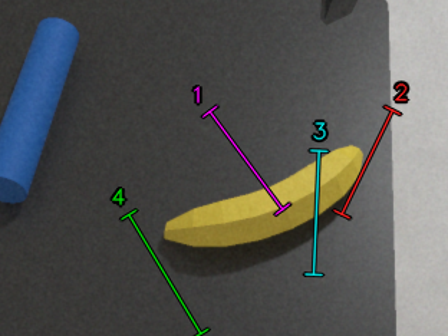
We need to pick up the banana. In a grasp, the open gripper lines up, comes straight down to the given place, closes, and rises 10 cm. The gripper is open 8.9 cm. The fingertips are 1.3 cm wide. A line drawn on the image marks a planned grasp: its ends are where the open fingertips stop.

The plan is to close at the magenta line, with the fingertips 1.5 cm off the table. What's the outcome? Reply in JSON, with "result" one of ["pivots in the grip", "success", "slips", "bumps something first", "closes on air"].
{"result": "bumps something first"}
